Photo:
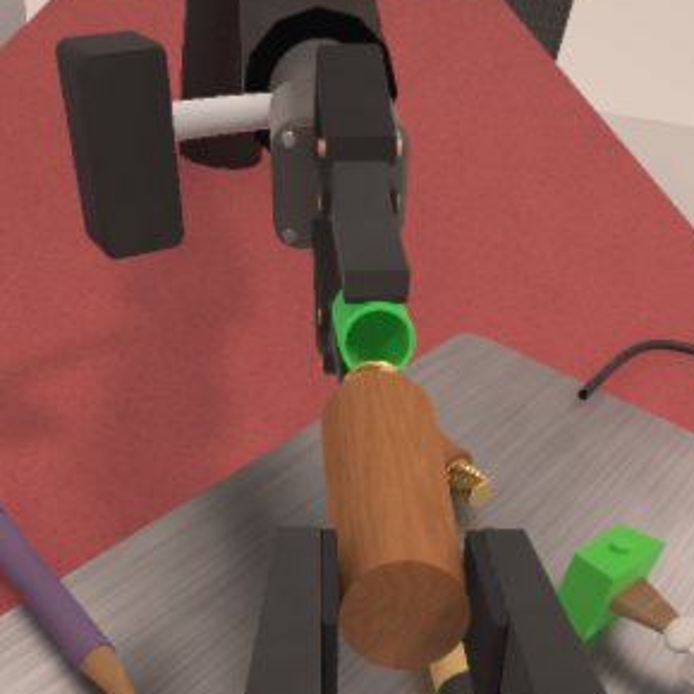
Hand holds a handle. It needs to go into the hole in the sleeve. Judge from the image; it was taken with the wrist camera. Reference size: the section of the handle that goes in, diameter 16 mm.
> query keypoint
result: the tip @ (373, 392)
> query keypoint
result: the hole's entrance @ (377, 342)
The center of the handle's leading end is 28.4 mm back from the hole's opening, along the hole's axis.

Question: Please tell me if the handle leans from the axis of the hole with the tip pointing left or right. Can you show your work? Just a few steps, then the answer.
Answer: Tip at (373, 392)
50 mm back along its center line: (386, 487)
If it were straight, that would be at (403, 491)
The difference has a component of 14.4 px left
At about 5.54 px/mm, that's 14.4 / 5.54 = 2.6 mm
Its tail end leans asin(2.6 / 50) = 3° that way, so its tip points right
Final answer: right

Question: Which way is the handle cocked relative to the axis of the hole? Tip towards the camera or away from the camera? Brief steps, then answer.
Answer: If it were straight, the handle would be seen about 22° from end-on
It's seen about 20° from end-on
Its tail end leans 22 - 20 = 2° towards the camera, so its tip points away from the camera
Final answer: away
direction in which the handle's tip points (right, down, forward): [0.00, -0.50, 0.87]
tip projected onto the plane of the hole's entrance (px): (361, 352)
